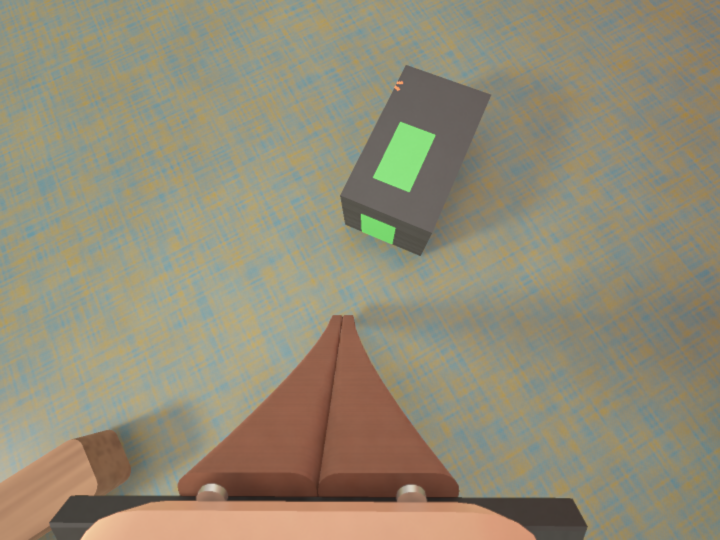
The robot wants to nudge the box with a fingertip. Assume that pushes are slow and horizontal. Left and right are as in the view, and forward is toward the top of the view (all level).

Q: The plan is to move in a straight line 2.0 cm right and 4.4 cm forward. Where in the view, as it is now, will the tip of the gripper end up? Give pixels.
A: (391, 217)

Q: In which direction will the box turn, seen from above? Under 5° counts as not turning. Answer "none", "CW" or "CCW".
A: none
